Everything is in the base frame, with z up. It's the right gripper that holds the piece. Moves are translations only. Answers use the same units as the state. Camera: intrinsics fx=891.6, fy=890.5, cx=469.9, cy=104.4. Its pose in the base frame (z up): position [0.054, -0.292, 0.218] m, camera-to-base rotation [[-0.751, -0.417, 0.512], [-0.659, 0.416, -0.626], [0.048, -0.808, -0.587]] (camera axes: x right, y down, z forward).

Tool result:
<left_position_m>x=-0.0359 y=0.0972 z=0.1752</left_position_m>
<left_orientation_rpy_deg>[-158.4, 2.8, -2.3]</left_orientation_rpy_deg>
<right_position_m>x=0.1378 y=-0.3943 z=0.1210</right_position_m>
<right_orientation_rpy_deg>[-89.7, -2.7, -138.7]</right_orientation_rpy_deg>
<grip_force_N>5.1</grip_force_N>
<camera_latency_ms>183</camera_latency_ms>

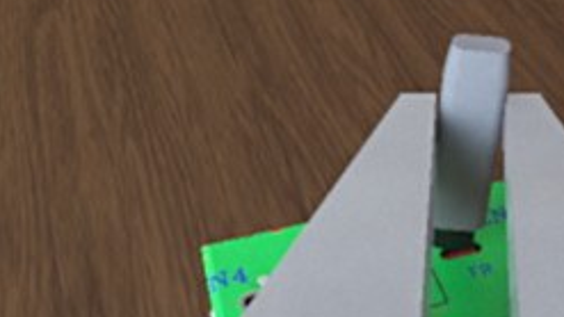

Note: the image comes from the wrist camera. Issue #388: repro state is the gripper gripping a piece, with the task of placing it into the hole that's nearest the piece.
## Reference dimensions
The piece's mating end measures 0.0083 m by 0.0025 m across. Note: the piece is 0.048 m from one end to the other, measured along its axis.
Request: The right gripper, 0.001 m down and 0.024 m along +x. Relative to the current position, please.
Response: x=0.0240 y=0.0000 z=-0.0010
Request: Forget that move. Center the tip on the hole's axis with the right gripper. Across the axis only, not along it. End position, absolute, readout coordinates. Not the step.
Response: x=0.1370 y=-0.3959 z=0.1210
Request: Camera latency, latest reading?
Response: 183 ms
